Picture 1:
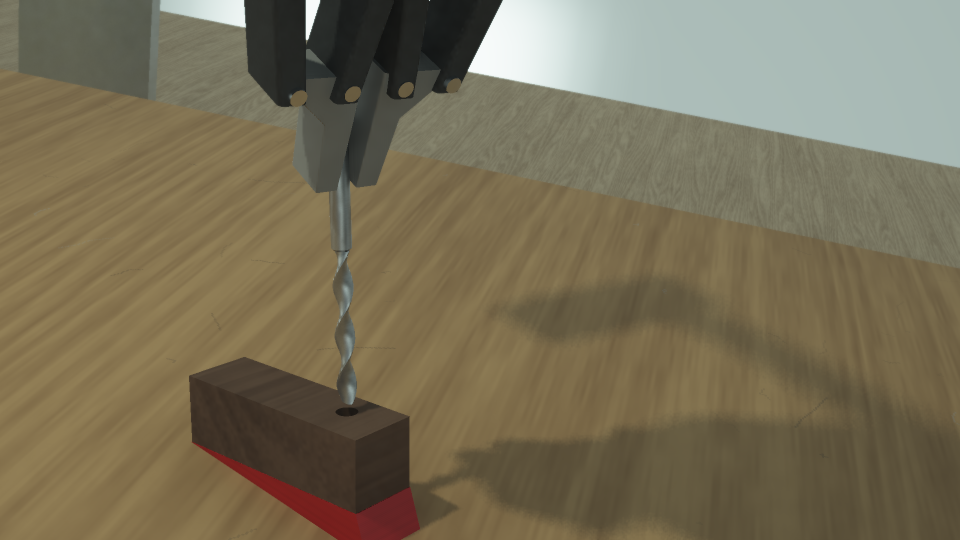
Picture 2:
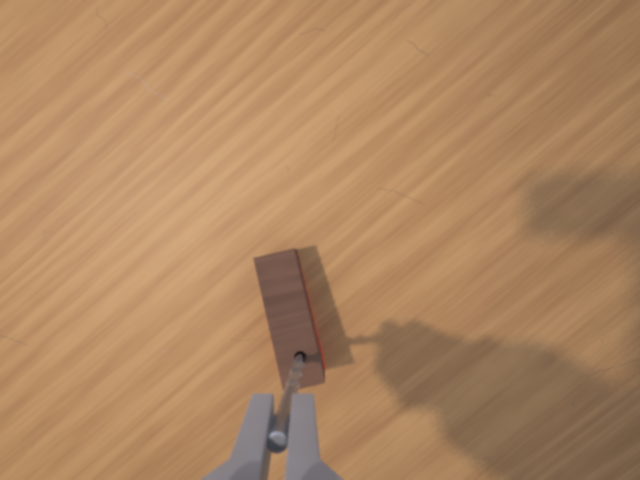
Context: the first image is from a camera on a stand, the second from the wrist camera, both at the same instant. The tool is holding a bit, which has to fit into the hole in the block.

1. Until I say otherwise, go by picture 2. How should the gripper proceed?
It's lined up and straight, so push it straight in.
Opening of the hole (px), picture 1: (346, 411)
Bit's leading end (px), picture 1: (347, 401)
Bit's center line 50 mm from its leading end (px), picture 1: (340, 229)
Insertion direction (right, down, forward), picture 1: [-0.02, 0.96, 0.28]
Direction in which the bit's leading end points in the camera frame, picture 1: [0.00, 0.96, 0.28]
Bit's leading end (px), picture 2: (299, 359)
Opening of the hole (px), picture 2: (300, 357)
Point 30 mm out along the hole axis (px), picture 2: (296, 378)
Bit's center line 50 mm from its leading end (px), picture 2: (289, 399)
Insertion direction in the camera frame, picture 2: [0.00, 0.06, 1.00]
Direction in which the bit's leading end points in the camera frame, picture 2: [0.02, 0.08, 1.00]
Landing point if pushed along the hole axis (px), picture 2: (300, 358)
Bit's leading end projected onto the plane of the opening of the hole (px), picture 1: (347, 412)
